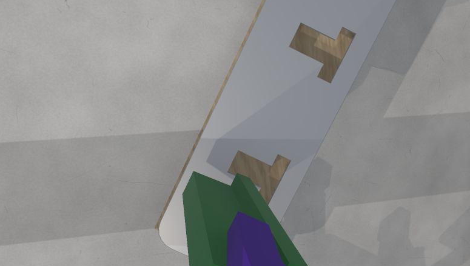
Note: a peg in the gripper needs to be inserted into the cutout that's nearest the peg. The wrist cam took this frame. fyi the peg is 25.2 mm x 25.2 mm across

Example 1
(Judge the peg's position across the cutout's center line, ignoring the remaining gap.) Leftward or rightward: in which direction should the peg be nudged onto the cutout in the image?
Rightward

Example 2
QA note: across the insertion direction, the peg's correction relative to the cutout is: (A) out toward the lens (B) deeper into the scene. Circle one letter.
A

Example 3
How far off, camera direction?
5 mm too far from the camera.

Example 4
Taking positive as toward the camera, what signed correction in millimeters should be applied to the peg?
+5 mm

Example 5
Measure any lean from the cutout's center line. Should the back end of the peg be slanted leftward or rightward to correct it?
It should be slanted leftward.

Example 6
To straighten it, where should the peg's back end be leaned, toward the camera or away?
It should be leaned toward the camera.

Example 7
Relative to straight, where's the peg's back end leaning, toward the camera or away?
It's leaning away from the camera.
